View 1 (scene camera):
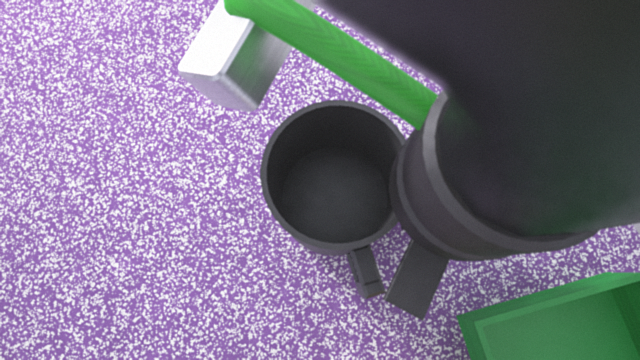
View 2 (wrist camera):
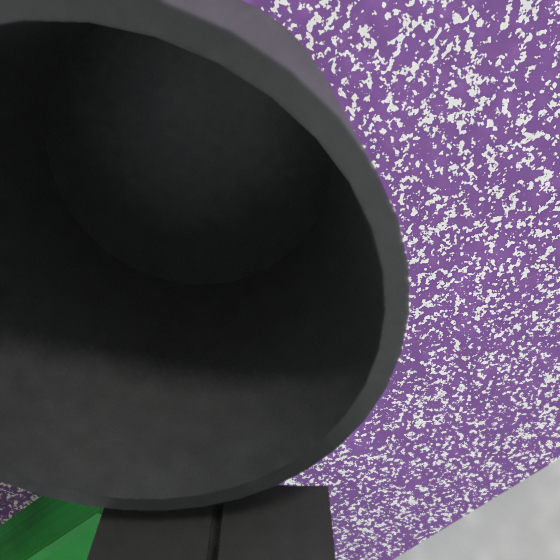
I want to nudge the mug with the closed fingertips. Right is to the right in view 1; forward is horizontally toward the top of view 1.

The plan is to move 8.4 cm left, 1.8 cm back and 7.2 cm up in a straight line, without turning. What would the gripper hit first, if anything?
The mug
